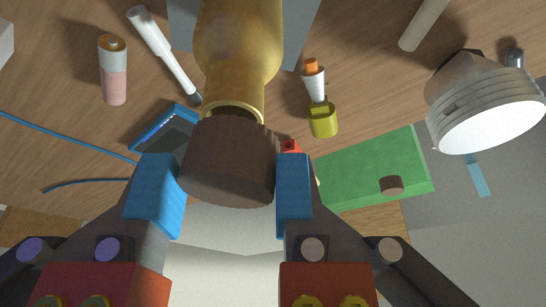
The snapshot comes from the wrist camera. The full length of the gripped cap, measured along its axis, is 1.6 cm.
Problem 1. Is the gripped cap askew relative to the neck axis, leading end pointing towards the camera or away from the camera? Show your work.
If it were straight, the gripped cap would be seen about 57° from end-on
It's seen about 60° from end-on
Its rear end leans 60 - 57 = 3° away from the camera, so its leading end points towards the camera
Answer: towards

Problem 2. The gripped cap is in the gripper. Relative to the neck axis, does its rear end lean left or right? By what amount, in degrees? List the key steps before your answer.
Leading end at (237, 141)
10 mm back along its center line: (230, 171)
If it were straight, that would be at (234, 171)
The difference has a component of 4.4 px left
At about 3.63 px/mm, that's 4.4 / 3.63 = 1.2 mm
Its rear end leans asin(1.2 / 10) = 7° that way, so its leading end points right
Answer: 7° left

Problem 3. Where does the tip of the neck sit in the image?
(231, 122)

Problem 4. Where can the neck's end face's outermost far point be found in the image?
(230, 139)

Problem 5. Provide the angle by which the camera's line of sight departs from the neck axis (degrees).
53

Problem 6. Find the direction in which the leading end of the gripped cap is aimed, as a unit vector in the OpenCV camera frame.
[0.12, -0.86, 0.49]

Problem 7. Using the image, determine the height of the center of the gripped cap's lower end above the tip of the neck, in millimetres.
7.1

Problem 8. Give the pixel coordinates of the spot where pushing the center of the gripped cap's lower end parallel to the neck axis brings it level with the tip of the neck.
(238, 122)

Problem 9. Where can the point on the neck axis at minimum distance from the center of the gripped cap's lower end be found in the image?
(229, 141)
